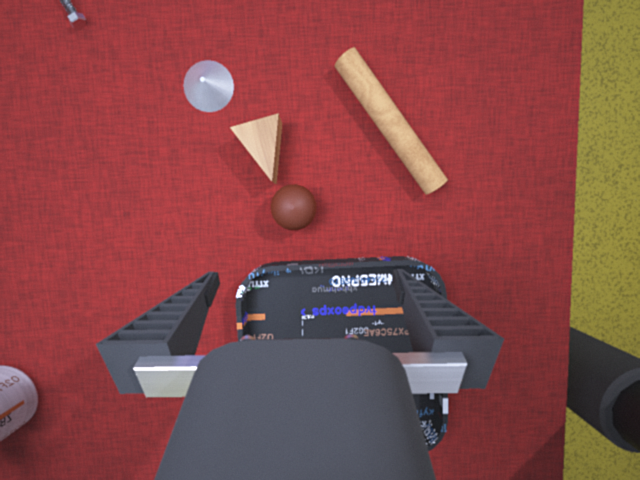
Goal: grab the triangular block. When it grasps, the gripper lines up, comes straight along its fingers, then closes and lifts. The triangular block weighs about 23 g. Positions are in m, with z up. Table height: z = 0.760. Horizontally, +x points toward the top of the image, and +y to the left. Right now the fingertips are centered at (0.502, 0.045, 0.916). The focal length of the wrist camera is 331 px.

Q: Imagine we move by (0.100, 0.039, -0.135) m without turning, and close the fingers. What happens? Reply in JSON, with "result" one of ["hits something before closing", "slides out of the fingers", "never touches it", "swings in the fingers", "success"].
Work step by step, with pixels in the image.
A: Open fingertips: (216, 137) and (317, 136)
Their height above the table: 0.021 m
Way in: clear.
The fingers overlap it by 0.014 m from their tips.
Width at the pads: 0.034 m
Once gripped, the pads press on it about 20° from head-on.
Weight: about 23 g
Center of mass: (263, 144)
The pads can hold that.
Answer: {"result": "success"}

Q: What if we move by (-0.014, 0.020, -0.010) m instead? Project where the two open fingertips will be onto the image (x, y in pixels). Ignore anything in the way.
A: (188, 298) and (351, 296)

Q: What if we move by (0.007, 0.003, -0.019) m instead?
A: (224, 258) and (380, 256)

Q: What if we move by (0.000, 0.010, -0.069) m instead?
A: (233, 258) and (357, 256)

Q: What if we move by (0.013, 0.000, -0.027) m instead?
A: (232, 247) and (382, 245)

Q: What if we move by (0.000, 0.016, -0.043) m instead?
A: (213, 264) and (352, 262)

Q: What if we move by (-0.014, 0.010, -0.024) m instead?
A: (214, 292) and (365, 291)

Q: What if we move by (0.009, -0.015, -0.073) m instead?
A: (269, 245) and (390, 243)

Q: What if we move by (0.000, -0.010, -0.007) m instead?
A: (241, 274) and (407, 272)
